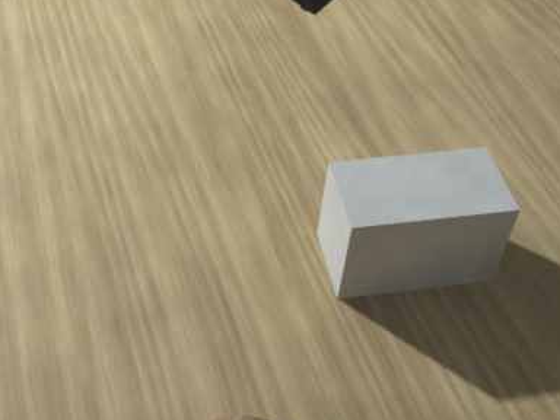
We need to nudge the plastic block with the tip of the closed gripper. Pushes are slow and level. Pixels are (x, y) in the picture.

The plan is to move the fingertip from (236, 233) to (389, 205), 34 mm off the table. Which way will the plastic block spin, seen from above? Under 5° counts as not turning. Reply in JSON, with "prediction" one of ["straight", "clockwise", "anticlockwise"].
{"prediction": "straight"}
